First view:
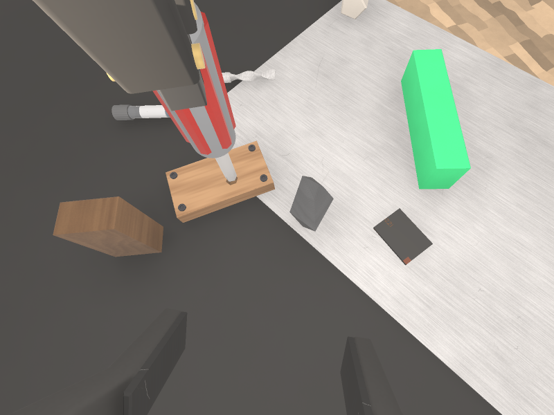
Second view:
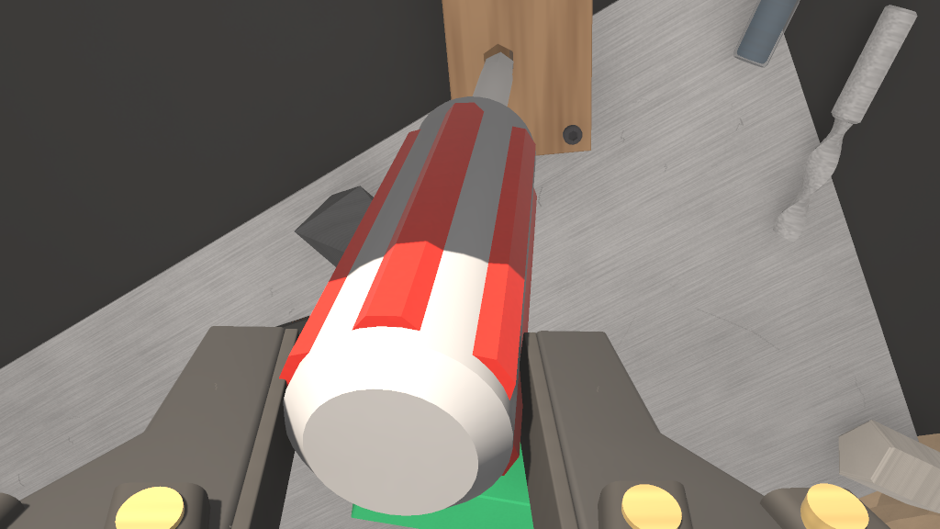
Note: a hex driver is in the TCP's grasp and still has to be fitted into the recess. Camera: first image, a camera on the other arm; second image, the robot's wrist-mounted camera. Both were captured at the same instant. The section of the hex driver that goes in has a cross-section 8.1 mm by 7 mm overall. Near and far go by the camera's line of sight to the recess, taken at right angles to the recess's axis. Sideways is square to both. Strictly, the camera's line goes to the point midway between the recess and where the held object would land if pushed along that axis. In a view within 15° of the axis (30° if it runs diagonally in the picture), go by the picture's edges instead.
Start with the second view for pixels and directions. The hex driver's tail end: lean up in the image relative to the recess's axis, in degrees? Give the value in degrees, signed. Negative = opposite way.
-3

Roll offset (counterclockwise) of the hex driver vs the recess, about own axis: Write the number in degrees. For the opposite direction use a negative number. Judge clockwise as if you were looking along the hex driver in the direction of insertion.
-8
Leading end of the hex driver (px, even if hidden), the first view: [231, 176]
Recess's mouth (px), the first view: [231, 179]
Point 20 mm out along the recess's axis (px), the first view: [224, 165]
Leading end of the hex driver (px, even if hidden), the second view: [499, 67]
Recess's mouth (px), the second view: [498, 61]
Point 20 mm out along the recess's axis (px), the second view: [506, 79]
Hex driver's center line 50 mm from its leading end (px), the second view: [479, 137]
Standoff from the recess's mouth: 4.5 mm
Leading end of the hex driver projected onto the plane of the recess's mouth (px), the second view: [497, 63]
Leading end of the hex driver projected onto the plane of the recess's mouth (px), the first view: [232, 179]
